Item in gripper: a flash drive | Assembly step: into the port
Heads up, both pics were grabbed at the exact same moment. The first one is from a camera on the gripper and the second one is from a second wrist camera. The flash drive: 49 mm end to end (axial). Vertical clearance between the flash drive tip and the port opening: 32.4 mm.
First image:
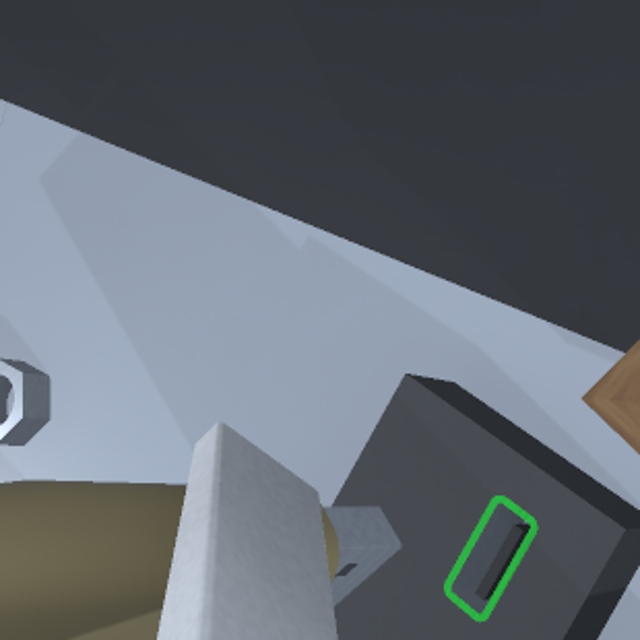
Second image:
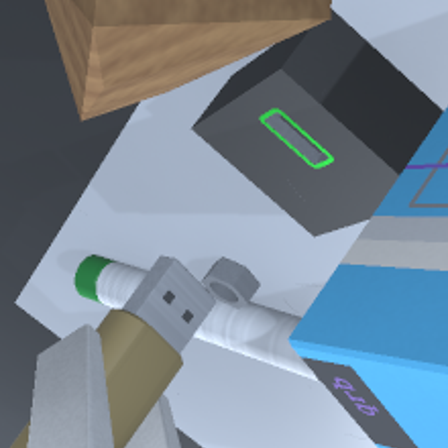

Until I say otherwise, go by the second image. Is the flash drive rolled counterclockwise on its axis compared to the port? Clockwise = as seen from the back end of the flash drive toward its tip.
No

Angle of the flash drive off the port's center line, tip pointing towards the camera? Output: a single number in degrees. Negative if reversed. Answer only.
4

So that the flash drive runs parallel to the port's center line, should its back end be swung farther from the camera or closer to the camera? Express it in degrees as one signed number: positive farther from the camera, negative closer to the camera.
-4

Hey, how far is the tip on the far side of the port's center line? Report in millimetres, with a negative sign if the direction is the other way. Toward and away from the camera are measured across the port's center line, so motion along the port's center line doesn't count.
1

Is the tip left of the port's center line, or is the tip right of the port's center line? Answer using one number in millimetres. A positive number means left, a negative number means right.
1
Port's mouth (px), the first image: (490, 557)
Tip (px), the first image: (349, 563)
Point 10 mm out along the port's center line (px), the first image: (454, 562)
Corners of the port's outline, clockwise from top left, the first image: (499, 501), (532, 525), (481, 615), (449, 589)
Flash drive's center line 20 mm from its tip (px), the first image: (215, 571)
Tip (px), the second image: (189, 278)
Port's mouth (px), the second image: (296, 138)
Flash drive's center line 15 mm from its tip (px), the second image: (138, 349)
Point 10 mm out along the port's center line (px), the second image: (265, 180)
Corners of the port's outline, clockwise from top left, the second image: (263, 119), (277, 111), (330, 158), (314, 165)
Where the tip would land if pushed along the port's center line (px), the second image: (291, 138)
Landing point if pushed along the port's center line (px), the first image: (485, 549)
